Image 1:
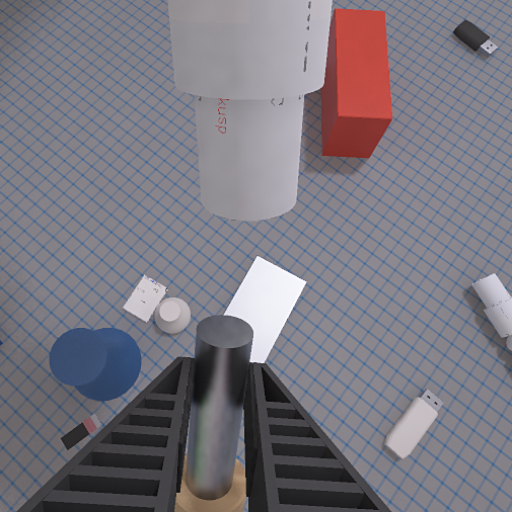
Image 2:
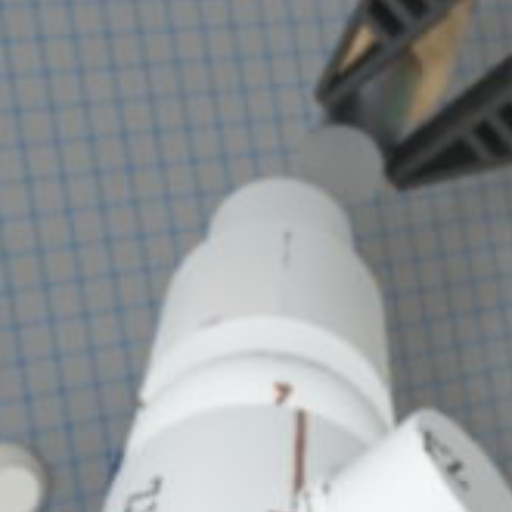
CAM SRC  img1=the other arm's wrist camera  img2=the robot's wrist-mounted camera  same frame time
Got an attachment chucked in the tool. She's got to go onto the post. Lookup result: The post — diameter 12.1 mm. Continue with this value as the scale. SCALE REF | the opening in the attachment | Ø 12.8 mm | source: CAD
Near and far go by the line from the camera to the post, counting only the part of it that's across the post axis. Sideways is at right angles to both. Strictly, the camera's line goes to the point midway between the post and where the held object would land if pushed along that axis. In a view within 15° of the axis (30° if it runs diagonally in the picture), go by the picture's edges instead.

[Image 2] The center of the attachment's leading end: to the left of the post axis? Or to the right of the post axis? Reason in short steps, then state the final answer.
Leading end at (280, 245), post at (340, 166)
Gap along the axis ≈ 28.5 mm
Pushed straight on, it lands at (325, 163)
Its miss has a component of 15.4 px to the left
Scale that way ≈ 7.14 px/mm
Offset = 15.4 / 7.14 = 2.2 mm
=> Left
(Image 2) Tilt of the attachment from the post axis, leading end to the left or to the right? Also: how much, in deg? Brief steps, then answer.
Leading end at (280, 245)
50 mm back along its center line: (261, 475)
If it were straight, that would be at (152, 482)
The difference has a component of 93.4 px to the right
At about 11.63 px/mm, that's 93.4 / 11.63 = 8.0 mm
Its rear end leans asin(8.0 / 50) = 9° that way, so its leading end points to the left
=> Left, 9 degrees
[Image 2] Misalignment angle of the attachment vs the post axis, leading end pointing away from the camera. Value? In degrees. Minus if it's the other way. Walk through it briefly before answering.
If it were straight, the attachment would be seen about 28° from end-on
It's seen about 23° from end-on
Its rear end leans 28 - 23 = 5° nearer to the camera, so its leading end points further from the camera
=> 5
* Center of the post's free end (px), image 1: (225, 330)
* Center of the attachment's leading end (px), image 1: (248, 199)
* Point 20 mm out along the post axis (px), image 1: (234, 243)
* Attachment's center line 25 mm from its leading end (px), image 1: (249, 50)
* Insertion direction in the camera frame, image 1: [-0.10, 0.90, 0.42]
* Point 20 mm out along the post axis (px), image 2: (312, 222)
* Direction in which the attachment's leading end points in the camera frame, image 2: [-0.01, -0.39, 0.92]
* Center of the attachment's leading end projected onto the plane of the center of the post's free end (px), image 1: (233, 327)
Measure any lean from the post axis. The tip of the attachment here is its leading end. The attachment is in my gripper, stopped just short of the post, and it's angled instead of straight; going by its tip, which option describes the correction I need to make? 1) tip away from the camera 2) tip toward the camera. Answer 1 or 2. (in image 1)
2
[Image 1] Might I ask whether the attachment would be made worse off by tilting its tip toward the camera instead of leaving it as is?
No
